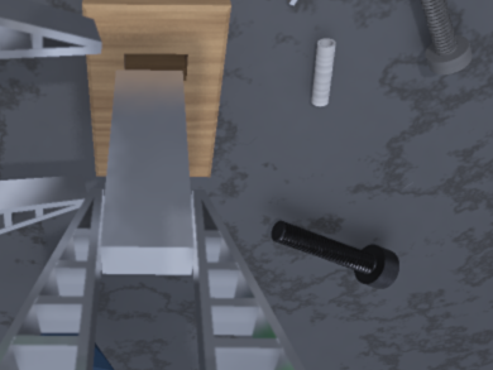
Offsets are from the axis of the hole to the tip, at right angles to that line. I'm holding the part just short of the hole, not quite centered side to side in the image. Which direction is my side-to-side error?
Leftward.

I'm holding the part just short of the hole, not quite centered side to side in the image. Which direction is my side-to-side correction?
Rightward.

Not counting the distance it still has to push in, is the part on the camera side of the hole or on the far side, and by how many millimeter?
On the camera side, 0.9 mm.

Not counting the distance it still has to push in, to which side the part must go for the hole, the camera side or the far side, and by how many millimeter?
To the far side, 0.9 mm.
